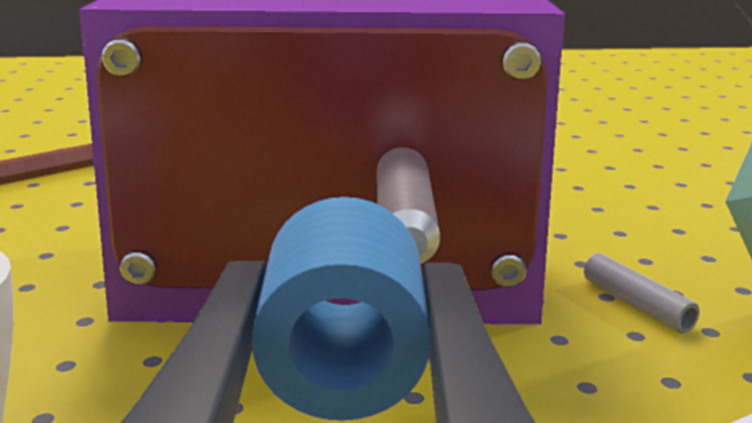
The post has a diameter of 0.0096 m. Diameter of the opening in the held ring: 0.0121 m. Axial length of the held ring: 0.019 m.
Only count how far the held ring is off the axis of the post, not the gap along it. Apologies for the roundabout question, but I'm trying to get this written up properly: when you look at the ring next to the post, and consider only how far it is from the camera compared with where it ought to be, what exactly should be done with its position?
Move it farther from the camera
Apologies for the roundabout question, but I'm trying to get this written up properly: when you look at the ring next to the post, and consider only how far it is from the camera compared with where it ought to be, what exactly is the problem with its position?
It's too close to the camera
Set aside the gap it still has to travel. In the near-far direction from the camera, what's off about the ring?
It's too near the camera.
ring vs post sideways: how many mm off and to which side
9.4 mm, left
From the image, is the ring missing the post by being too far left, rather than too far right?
Yes
